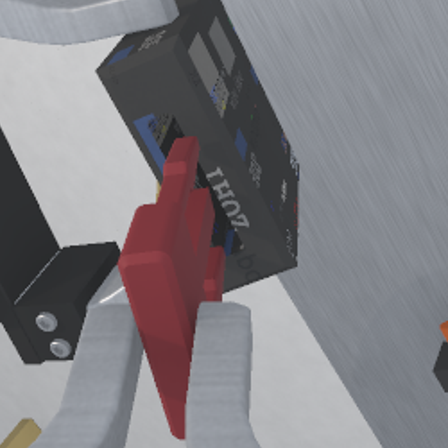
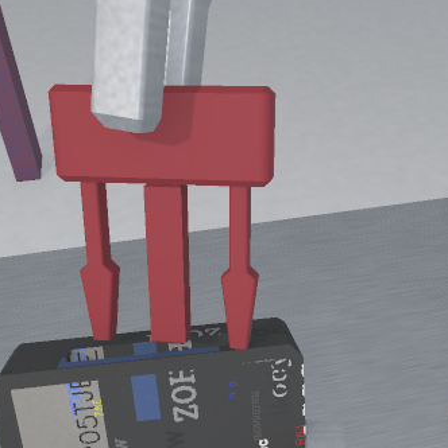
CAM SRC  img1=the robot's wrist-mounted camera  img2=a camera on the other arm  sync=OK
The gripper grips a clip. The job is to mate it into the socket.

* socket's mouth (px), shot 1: (197, 187)
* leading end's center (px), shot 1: (201, 201)
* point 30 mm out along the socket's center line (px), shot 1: (171, 278)
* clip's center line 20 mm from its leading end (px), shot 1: (188, 265)
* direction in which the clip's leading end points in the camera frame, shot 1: [0.00, -0.47, 0.88]
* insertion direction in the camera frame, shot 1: [0.02, -0.41, 0.91]
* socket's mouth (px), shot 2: (158, 346)
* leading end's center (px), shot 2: (171, 339)
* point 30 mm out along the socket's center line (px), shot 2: (137, 169)
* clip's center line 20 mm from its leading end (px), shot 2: (167, 225)
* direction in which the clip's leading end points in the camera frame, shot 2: [-0.01, 0.94, 0.33]
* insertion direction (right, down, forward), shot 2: [0.06, 0.94, 0.33]
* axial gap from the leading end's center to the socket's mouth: 1.1 mm
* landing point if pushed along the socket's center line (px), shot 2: (172, 345)
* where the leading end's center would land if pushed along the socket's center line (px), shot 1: (201, 198)

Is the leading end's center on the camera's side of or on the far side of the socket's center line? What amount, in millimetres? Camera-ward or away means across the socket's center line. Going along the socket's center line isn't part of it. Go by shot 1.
far side, 1.9 mm

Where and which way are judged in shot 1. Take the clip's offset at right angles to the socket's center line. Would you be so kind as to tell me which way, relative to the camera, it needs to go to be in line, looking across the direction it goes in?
Toward the camera

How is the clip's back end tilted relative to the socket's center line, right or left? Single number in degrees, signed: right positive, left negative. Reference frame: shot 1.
+2.0

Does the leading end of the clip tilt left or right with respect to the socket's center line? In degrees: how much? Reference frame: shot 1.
left, 2.0°

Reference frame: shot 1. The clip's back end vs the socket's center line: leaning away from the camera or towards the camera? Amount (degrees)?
away, 3.3°

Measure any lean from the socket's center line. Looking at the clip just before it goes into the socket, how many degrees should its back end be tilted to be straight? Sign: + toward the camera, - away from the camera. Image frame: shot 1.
+3.3°

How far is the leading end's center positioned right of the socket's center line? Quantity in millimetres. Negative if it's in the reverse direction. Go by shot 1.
+1.4

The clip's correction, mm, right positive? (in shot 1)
-1.4 mm

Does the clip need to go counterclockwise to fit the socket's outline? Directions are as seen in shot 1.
Yes

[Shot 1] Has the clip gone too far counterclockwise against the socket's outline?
No

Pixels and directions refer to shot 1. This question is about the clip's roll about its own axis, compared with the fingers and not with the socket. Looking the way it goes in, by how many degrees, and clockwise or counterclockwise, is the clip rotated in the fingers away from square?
It's rotated 7.5° counterclockwise away from square.

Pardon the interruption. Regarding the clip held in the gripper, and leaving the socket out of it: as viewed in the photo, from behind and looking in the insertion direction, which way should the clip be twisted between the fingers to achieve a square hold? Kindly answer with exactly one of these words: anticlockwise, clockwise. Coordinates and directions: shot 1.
clockwise

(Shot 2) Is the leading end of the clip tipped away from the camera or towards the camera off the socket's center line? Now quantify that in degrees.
away, 0.8°

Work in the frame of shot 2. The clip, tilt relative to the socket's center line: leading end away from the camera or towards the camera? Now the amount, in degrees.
away, 0.8°
